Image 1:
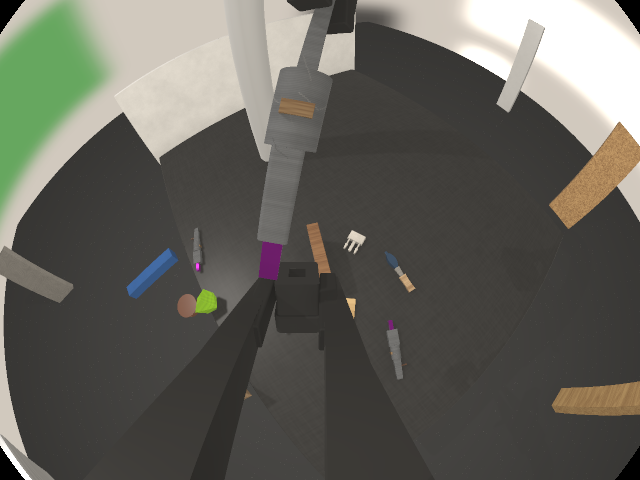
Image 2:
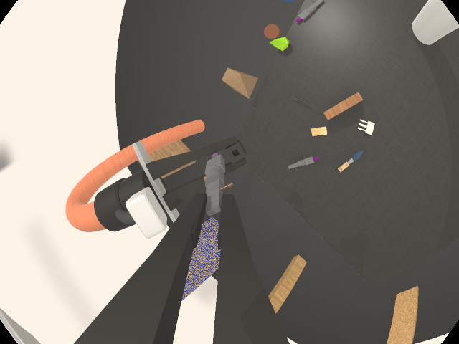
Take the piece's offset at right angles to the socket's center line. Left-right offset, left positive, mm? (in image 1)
11.0 mm
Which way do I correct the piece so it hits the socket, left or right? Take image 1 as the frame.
right
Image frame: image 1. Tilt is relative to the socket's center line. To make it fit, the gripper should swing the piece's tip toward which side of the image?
Right
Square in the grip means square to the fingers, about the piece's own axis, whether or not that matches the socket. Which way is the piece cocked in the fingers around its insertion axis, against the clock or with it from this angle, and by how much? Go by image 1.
Against the clock, 29°
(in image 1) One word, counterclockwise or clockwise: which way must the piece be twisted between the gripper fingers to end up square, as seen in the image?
clockwise
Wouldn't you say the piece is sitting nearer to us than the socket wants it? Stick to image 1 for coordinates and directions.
Yes
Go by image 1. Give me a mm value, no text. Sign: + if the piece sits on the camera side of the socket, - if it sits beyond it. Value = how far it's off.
19.3
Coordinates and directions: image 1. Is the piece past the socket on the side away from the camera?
No
